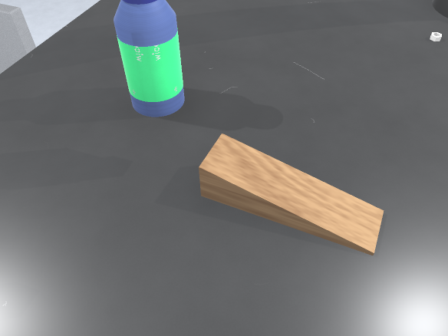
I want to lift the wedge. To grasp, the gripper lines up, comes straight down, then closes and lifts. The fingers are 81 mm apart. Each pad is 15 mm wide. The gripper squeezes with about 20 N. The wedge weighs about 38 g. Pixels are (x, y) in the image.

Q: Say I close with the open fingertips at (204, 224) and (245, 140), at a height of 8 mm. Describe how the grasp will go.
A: It's held firmly, and lifts cleanly.
